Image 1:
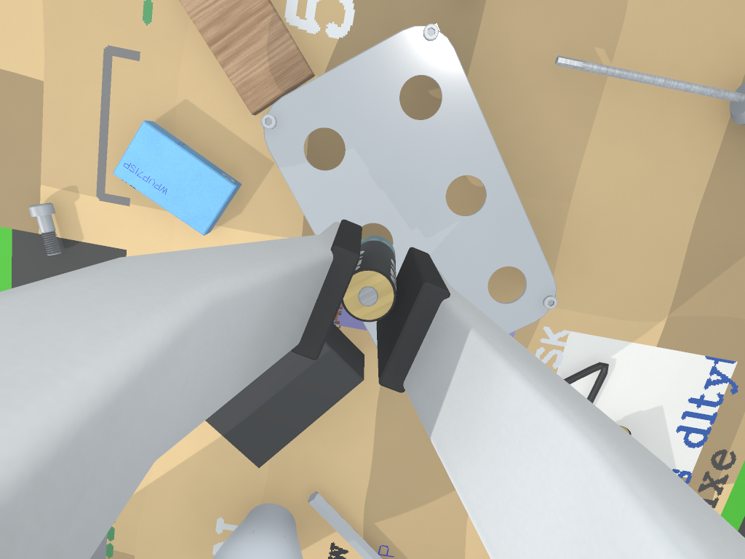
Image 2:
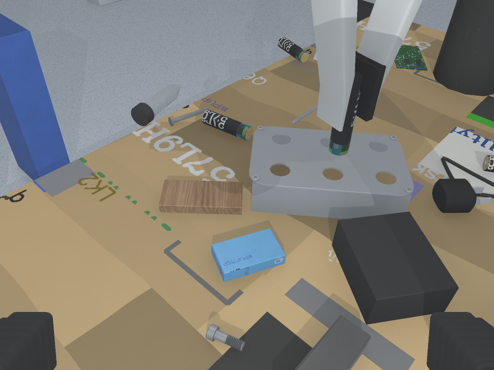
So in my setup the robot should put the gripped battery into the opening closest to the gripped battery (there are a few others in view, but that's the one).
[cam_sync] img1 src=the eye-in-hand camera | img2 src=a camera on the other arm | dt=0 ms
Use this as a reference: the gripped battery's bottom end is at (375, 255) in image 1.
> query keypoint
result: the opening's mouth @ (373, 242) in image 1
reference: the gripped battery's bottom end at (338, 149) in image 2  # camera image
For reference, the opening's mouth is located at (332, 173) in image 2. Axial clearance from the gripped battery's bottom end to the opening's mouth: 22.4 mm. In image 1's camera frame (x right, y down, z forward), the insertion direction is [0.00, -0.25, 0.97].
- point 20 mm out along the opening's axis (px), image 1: (373, 253)
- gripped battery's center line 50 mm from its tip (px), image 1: (368, 295)
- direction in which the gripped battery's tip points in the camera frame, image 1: [0.04, -0.24, 0.97]
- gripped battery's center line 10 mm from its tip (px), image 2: (340, 138)
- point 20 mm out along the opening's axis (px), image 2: (337, 152)
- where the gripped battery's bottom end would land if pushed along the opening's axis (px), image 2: (333, 173)
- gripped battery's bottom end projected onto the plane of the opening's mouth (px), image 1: (374, 243)

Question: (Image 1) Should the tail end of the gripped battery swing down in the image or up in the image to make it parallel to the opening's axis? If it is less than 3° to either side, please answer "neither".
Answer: neither

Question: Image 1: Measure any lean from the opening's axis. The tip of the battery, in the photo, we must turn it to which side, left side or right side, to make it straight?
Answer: left

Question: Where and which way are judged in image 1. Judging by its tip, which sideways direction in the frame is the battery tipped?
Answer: Right

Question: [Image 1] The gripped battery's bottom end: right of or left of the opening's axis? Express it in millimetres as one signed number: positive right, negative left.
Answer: 0

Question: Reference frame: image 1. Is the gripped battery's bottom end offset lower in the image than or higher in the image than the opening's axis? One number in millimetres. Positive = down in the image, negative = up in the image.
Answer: 0

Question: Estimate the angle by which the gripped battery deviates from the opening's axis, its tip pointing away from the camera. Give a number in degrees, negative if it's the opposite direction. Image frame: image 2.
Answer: +2
